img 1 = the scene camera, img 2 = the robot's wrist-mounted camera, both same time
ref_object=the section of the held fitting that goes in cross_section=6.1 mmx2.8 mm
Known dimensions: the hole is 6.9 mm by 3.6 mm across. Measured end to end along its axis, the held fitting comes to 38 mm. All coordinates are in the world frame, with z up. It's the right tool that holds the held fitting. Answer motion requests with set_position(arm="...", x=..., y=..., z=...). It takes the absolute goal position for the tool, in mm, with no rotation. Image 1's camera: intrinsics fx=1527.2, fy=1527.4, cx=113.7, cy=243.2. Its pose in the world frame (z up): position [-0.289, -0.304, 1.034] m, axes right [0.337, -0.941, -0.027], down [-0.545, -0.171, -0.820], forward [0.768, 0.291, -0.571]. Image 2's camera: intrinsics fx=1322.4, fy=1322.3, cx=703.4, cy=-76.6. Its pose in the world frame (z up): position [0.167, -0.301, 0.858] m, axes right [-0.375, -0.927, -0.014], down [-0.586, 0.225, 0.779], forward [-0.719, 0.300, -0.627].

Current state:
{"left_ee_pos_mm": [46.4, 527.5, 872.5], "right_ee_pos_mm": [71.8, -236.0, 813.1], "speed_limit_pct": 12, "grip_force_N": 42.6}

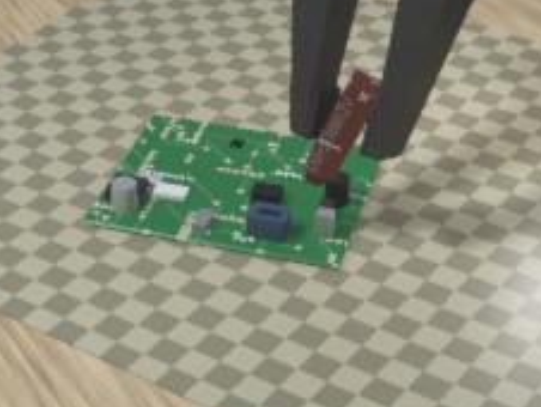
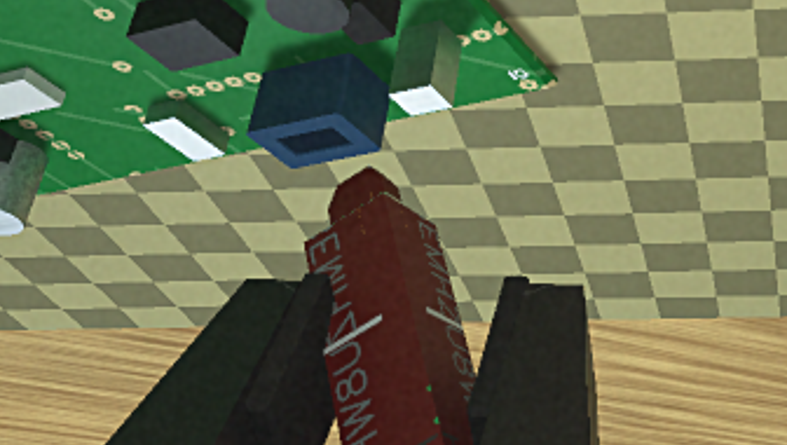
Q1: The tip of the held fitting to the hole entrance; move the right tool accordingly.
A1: set_position(arm="right", x=66.6, y=-225.2, z=804.2)
